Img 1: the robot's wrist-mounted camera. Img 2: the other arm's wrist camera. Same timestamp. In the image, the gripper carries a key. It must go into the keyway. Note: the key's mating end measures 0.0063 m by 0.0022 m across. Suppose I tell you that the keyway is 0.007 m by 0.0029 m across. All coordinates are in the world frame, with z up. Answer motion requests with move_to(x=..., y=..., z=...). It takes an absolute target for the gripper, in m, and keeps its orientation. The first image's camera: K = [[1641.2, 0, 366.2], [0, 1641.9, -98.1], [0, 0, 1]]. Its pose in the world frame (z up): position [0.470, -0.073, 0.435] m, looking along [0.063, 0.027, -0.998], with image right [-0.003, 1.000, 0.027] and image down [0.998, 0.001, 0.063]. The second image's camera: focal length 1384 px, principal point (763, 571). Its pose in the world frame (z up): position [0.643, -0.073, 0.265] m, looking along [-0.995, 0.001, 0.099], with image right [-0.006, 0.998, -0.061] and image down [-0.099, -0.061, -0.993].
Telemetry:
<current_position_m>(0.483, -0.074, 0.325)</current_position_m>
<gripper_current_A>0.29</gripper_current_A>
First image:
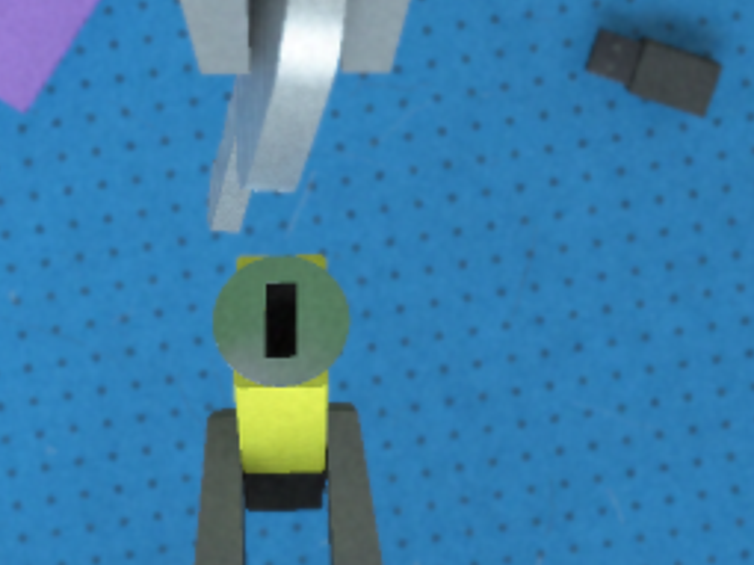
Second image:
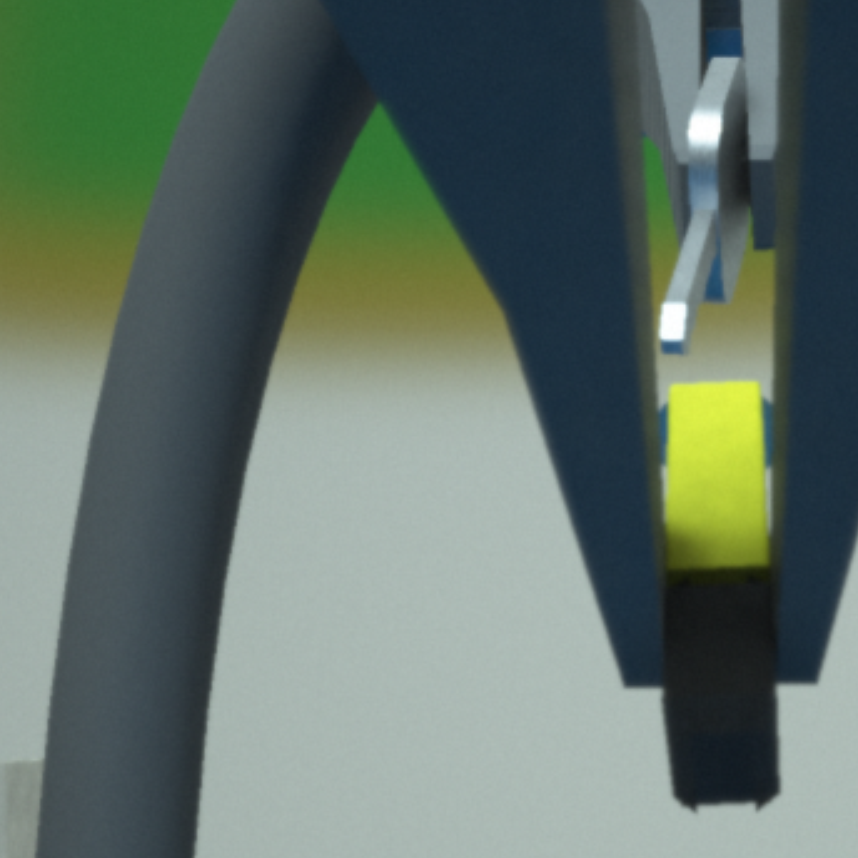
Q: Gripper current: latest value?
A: 0.29 A
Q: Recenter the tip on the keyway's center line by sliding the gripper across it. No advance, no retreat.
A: move_to(x=0.485, y=-0.069, z=0.326)
